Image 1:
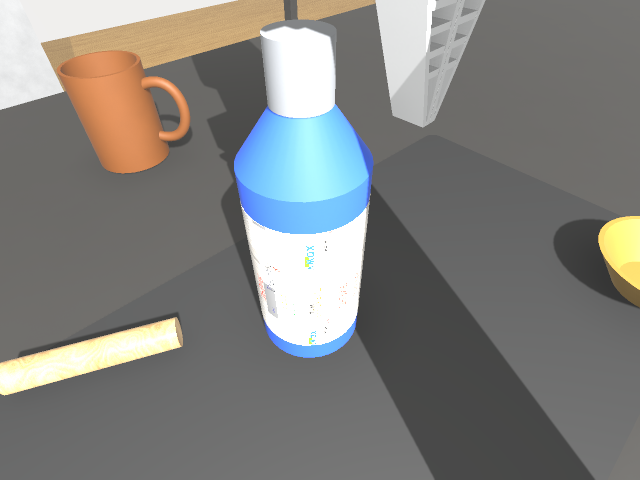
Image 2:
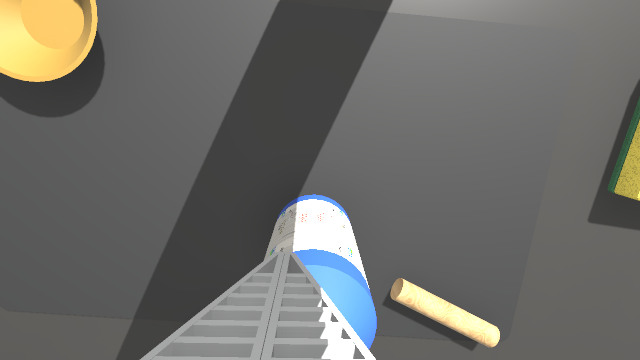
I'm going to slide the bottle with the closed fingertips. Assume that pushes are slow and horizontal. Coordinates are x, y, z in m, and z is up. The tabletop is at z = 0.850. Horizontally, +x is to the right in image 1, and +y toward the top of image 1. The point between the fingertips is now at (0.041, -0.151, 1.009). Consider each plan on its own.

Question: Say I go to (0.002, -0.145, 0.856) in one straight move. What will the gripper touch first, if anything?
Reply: The bottle

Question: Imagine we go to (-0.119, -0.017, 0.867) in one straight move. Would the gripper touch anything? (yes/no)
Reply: yes

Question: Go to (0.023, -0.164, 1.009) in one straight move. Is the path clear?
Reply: Yes.
